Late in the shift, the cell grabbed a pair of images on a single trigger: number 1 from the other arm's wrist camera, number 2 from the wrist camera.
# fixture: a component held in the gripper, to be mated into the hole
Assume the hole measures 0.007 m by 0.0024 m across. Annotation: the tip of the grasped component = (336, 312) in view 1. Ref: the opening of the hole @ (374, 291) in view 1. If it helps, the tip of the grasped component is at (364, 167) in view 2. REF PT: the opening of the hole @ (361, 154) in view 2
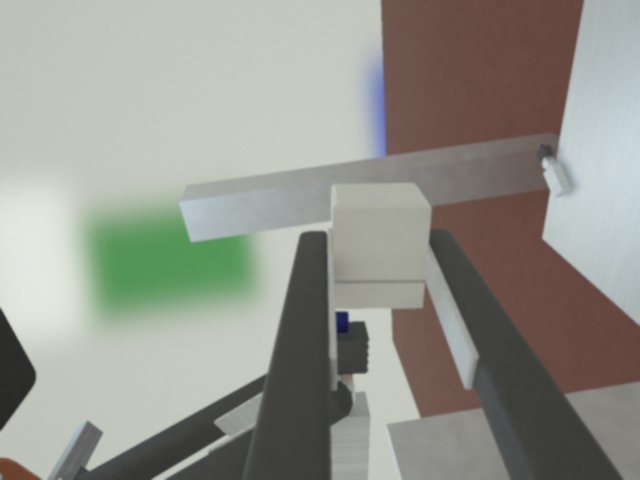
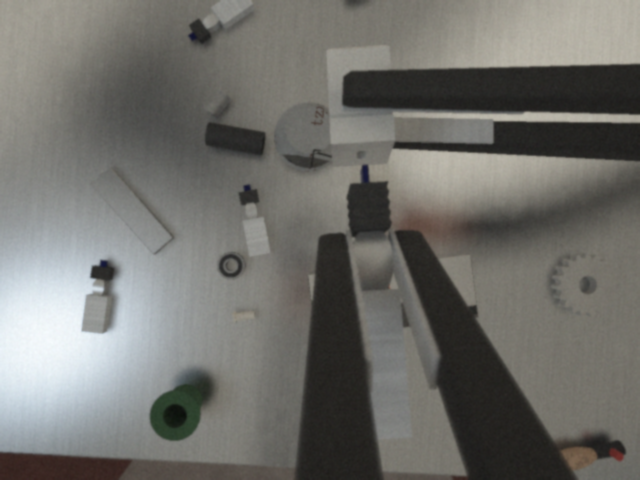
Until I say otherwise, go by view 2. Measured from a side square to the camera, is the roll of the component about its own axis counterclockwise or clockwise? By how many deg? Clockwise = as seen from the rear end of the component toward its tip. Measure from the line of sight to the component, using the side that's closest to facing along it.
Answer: clockwise, 7°
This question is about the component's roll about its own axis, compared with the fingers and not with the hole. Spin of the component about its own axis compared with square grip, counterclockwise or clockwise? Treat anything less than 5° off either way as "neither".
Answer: neither
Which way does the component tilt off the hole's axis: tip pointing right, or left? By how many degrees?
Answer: left, 1°
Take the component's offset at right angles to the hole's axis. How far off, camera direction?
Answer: 9.0 mm too close to the camera.
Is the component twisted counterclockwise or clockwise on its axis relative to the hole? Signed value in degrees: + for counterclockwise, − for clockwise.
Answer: -3
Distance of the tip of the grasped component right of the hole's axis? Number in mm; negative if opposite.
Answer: 0.6
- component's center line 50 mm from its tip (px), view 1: (336, 461)
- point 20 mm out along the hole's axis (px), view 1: (371, 358)
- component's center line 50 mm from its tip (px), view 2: (380, 384)
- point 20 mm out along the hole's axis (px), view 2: (365, 231)
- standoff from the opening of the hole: 6.0 mm
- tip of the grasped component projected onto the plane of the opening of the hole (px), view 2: (362, 143)
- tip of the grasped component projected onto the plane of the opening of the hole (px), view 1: (336, 291)
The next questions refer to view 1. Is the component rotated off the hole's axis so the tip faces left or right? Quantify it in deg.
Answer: 0°
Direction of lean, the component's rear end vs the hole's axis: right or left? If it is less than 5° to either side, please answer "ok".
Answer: ok
